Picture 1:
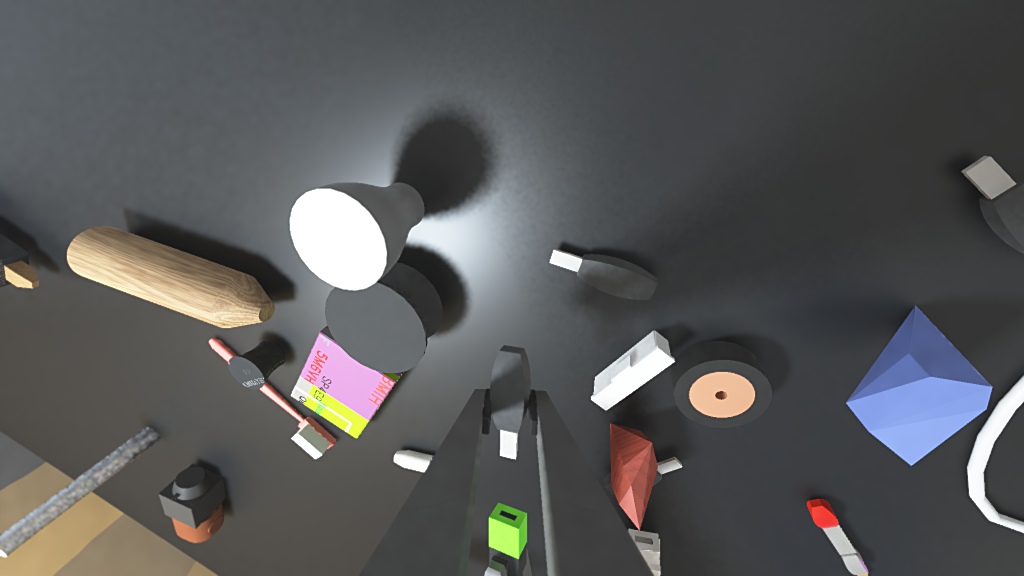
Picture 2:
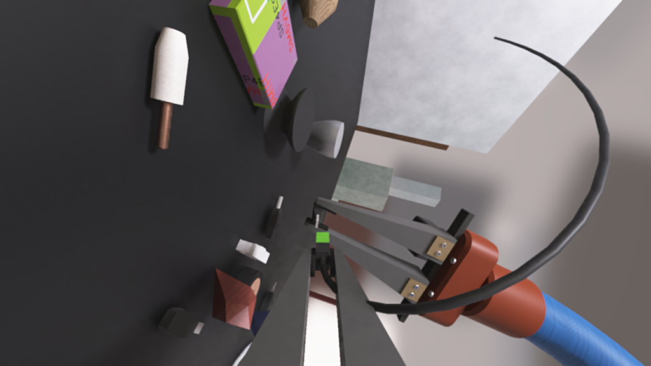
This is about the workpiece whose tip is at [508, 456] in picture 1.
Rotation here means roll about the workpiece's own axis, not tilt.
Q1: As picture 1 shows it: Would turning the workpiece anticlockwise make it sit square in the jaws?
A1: Yes
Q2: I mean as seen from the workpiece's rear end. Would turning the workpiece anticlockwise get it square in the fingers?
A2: Yes
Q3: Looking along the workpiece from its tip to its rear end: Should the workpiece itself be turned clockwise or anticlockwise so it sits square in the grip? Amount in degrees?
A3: 17° clockwise
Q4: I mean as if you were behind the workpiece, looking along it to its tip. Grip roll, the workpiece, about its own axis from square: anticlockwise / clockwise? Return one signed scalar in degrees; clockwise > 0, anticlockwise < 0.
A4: 17
